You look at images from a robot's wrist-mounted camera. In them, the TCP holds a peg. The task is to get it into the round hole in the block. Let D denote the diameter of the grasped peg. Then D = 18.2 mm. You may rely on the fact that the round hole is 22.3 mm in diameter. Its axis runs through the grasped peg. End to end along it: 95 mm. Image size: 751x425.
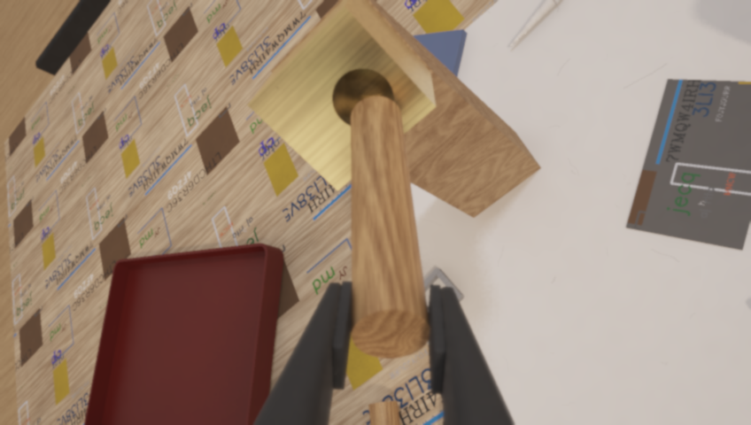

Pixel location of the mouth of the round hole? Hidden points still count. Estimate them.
(363, 99)
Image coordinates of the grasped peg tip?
(376, 118)
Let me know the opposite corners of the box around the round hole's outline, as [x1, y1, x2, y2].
[332, 68, 393, 128]
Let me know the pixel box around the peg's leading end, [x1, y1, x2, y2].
[350, 96, 401, 140]
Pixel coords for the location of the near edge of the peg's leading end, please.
(380, 96)
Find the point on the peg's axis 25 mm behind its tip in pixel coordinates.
(379, 159)
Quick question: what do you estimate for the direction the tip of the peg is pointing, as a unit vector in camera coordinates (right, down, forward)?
[-0.03, -0.65, 0.76]
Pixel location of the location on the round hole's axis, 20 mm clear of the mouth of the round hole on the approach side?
(359, 117)
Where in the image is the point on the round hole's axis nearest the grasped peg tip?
(362, 102)
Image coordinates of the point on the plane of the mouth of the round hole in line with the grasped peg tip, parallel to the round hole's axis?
(376, 115)
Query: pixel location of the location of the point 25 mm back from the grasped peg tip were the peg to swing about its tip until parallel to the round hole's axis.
(372, 144)
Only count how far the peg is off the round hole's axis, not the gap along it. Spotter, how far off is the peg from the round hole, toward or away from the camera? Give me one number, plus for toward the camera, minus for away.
-5.0 mm
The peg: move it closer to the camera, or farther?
Closer
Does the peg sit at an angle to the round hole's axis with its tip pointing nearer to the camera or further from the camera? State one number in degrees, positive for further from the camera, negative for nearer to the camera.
-11
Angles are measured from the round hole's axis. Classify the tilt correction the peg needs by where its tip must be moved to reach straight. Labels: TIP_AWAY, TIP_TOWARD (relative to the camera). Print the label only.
TIP_AWAY
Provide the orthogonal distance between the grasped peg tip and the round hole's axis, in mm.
7.6 mm
